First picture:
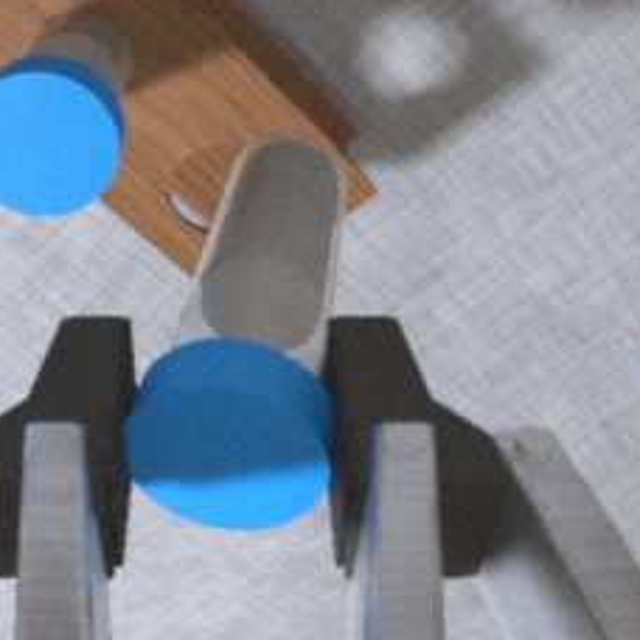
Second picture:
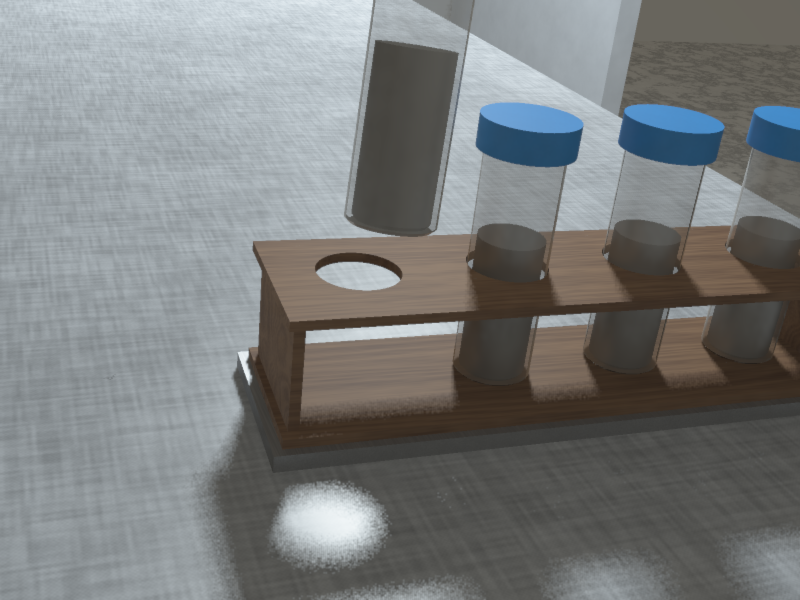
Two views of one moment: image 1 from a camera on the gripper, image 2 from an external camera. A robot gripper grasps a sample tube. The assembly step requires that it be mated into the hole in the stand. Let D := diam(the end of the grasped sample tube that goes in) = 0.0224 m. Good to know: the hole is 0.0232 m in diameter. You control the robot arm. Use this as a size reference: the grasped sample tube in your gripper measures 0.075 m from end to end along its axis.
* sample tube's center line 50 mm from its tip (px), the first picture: [252, 340]
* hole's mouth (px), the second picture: [358, 270]
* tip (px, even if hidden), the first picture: [290, 181]
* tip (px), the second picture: [390, 225]
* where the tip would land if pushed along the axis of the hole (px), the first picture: [284, 137]
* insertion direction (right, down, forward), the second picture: [-0.10, 0.89, 0.44]
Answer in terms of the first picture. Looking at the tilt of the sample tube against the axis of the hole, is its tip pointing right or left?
right
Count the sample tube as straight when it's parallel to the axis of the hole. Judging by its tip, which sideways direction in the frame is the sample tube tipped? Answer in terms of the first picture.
Right
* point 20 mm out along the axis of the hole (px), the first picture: [220, 237]
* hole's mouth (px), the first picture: [220, 191]
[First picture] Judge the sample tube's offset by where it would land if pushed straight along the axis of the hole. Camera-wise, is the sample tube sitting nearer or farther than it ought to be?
nearer
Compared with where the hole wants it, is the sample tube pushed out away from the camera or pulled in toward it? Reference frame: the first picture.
Pulled in
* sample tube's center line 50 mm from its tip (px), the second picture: [422, 8]
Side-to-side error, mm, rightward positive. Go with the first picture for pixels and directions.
14.4 mm
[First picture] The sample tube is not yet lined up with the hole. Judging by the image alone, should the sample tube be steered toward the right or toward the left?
Toward the left
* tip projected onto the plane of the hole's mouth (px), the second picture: [381, 303]
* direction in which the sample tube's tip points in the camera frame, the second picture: [-0.15, 0.95, 0.29]
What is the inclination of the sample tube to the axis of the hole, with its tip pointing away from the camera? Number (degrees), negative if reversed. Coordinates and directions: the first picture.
-1
